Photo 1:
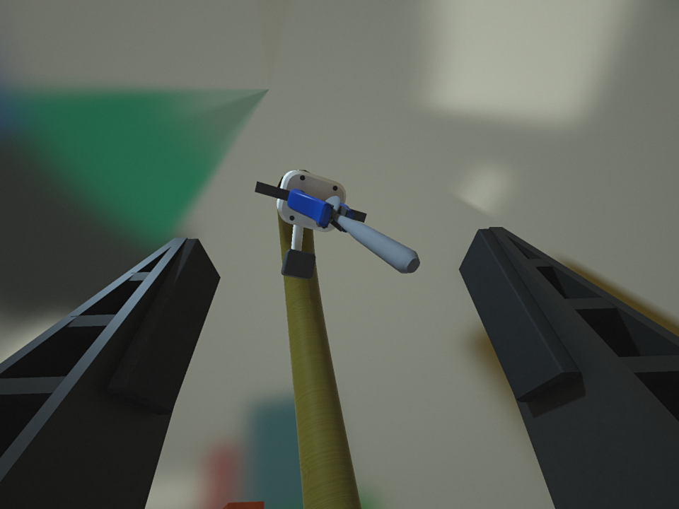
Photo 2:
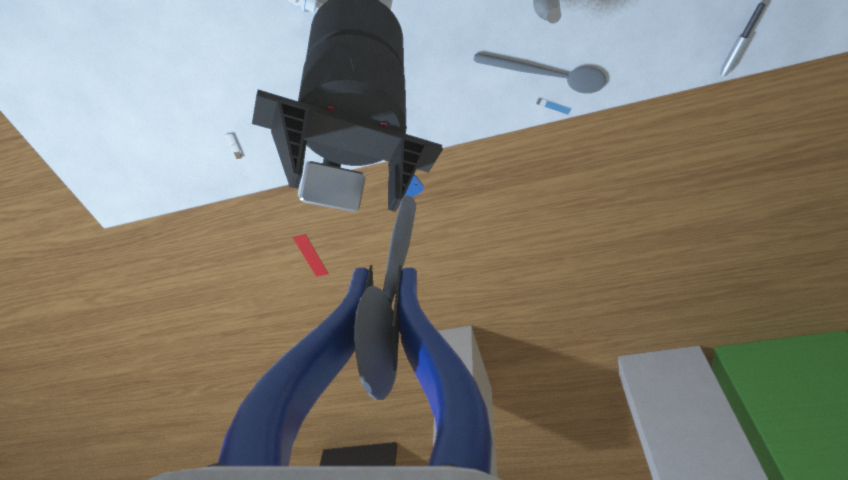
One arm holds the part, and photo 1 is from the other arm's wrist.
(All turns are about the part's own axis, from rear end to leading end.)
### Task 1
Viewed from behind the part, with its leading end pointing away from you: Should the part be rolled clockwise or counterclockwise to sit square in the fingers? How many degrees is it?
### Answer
Clockwise, 18°
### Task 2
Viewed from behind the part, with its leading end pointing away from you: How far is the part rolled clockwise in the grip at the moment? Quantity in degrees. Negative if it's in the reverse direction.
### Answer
-18
